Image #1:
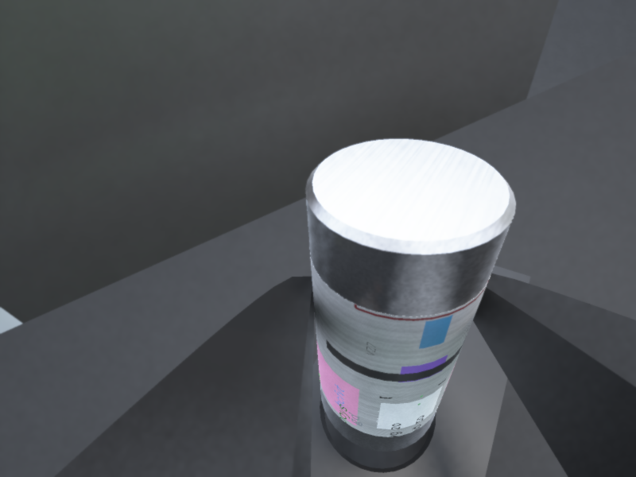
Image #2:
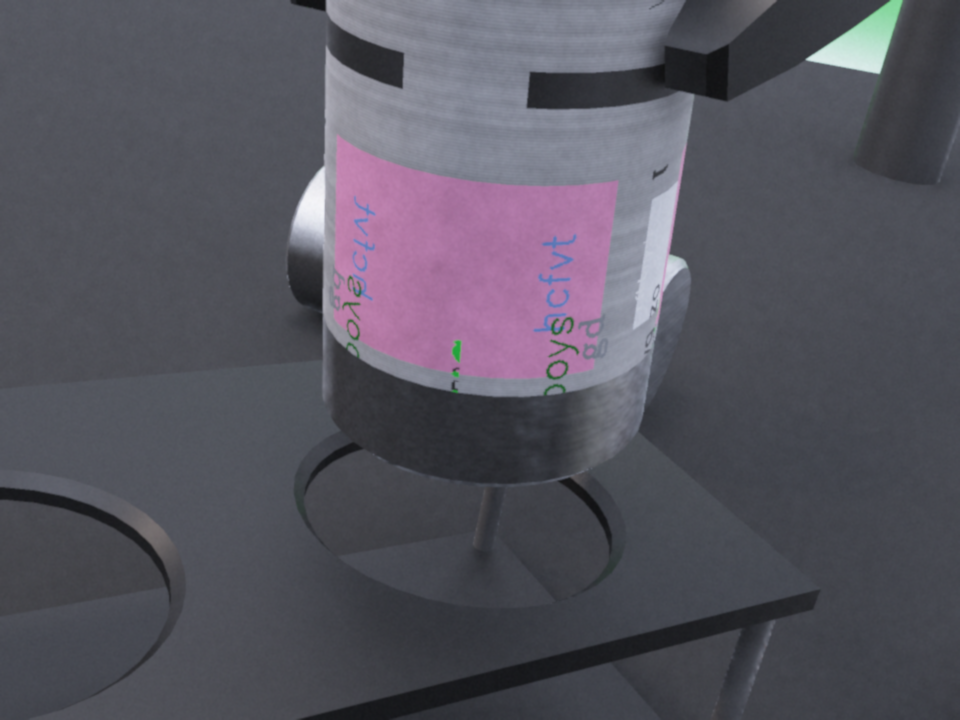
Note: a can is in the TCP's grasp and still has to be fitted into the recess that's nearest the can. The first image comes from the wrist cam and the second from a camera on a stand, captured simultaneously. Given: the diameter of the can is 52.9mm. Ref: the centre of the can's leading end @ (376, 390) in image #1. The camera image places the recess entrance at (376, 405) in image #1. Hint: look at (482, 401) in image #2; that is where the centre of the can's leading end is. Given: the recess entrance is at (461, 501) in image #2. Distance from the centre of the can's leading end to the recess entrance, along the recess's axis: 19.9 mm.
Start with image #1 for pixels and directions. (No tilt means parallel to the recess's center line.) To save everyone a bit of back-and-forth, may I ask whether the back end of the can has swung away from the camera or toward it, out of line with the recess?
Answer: Away

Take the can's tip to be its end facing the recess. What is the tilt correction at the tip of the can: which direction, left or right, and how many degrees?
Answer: Right, 3°

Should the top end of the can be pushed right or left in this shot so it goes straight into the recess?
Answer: Left.

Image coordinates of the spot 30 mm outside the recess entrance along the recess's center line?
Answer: (377, 382)

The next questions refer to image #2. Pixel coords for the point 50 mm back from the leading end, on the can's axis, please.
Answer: (507, 111)

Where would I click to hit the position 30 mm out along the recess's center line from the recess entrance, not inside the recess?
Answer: (493, 347)

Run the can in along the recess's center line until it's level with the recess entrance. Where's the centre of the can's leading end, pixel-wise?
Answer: (461, 501)

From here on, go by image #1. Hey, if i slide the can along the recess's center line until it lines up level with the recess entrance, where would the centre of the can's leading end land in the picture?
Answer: (376, 405)
